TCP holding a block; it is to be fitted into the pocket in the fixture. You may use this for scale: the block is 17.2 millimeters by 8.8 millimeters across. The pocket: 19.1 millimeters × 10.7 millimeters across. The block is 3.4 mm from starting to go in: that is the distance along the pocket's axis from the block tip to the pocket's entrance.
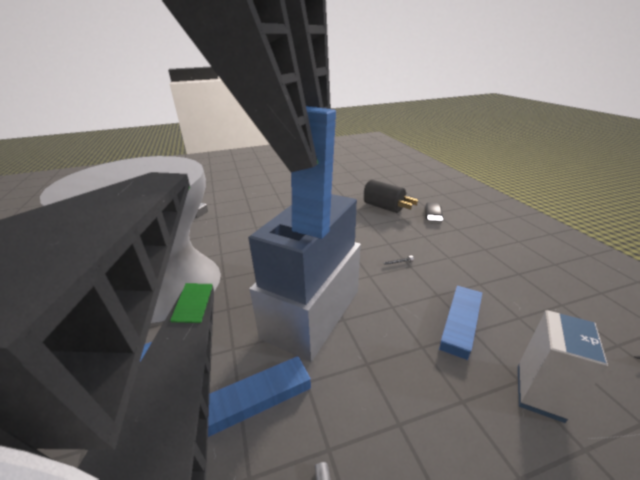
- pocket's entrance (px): [288, 232]
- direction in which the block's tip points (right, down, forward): [-0.03, 0.85, 0.52]
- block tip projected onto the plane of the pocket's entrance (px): [310, 237]
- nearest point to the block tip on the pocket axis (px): [288, 226]
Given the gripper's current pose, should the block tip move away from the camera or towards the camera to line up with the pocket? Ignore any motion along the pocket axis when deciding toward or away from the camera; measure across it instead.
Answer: away
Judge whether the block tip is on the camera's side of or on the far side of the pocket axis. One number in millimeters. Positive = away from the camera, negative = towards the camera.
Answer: -7.1
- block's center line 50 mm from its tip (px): [312, 131]
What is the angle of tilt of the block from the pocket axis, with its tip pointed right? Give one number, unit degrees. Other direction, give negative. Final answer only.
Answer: -3
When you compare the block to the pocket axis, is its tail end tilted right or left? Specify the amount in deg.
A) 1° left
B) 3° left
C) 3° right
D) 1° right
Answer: C
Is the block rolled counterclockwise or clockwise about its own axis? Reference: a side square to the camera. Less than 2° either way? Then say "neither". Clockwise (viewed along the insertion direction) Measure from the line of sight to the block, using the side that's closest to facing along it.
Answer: clockwise
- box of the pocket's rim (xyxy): [268, 223, 309, 241]
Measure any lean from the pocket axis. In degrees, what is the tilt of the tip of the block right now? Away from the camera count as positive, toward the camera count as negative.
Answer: -2°
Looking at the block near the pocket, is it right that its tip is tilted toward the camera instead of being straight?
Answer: Yes
